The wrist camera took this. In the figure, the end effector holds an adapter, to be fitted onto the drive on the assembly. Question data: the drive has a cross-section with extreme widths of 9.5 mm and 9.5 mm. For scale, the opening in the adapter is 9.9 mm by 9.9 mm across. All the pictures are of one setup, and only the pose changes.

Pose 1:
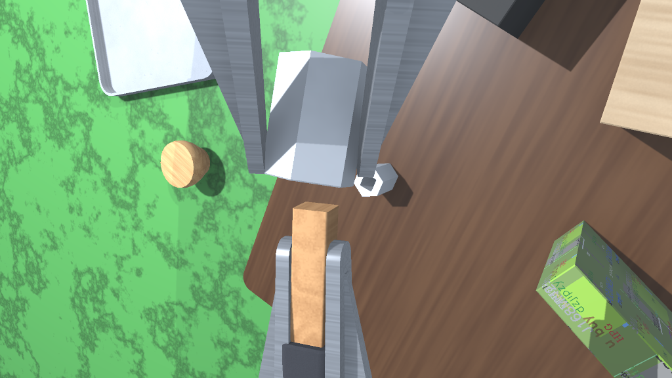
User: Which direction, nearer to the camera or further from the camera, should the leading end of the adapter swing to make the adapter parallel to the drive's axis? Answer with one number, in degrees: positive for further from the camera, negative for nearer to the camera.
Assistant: 5
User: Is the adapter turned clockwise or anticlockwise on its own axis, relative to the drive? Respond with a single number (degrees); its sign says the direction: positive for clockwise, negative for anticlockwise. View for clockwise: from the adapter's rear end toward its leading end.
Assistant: -1
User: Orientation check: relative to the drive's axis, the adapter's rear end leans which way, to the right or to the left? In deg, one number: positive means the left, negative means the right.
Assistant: -7
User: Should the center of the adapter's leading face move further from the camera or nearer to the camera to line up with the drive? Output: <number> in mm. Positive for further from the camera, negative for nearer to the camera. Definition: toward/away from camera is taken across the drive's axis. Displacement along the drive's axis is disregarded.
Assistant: 6.3

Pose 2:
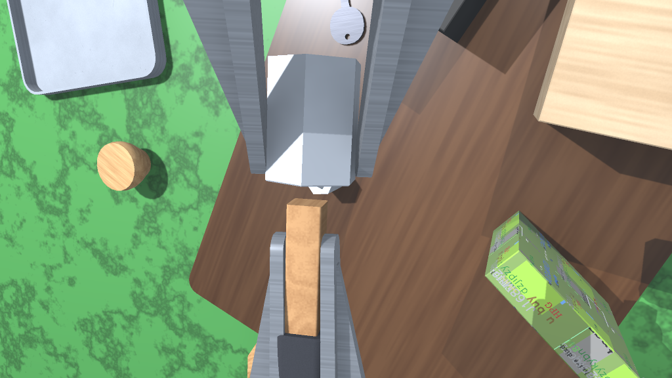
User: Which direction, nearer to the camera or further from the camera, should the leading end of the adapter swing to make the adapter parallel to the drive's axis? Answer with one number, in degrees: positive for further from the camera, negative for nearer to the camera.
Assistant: 2
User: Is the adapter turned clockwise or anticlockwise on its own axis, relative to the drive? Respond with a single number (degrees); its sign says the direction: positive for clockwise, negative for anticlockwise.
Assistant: 0
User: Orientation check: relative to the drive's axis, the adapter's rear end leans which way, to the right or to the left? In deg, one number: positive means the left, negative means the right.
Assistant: 0
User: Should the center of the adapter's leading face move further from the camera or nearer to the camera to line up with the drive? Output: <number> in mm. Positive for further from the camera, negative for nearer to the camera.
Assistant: 12.3

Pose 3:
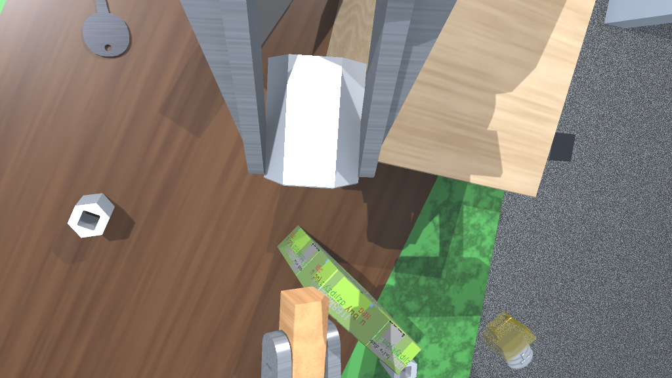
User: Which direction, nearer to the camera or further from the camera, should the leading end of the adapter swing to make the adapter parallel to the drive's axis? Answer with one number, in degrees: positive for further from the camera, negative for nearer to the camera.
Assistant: 0
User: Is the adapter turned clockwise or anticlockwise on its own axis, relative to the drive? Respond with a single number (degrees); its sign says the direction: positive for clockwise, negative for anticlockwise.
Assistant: 0
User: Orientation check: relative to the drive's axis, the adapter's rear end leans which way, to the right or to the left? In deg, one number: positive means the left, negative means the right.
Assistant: 0
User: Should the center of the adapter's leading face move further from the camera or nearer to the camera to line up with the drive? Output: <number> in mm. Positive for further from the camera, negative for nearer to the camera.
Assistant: -0.1

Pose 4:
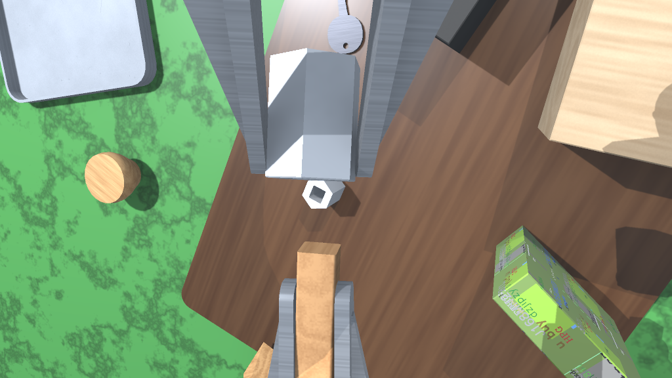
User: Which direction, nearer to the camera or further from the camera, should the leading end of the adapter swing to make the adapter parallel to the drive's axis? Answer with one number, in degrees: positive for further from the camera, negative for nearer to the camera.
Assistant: 10
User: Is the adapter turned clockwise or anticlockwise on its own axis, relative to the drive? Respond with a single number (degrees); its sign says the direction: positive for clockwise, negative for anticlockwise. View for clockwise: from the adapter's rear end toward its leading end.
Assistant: 1
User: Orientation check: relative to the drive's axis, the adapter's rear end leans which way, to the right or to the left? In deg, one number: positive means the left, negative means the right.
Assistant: -1
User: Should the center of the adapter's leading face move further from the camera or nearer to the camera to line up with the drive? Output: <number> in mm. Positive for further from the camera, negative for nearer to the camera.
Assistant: -0.1

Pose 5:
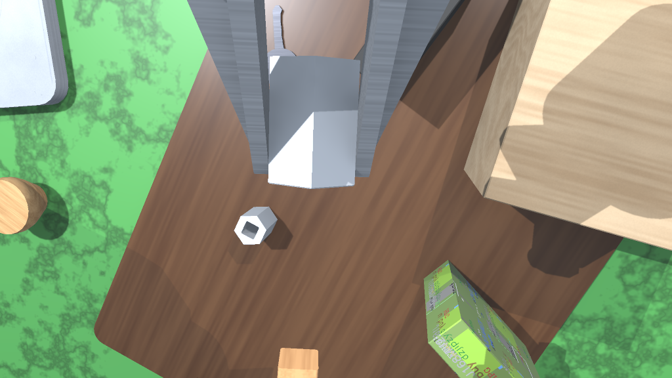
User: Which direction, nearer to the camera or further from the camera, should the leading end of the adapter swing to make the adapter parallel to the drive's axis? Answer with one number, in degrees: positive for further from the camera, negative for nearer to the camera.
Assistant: 0
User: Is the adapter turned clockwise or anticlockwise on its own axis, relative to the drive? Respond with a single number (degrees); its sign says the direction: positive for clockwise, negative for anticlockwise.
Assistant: 0
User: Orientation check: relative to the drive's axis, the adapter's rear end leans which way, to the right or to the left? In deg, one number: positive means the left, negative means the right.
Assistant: 2
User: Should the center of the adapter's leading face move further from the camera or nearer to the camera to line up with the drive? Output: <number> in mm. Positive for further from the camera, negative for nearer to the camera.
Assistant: -7.0
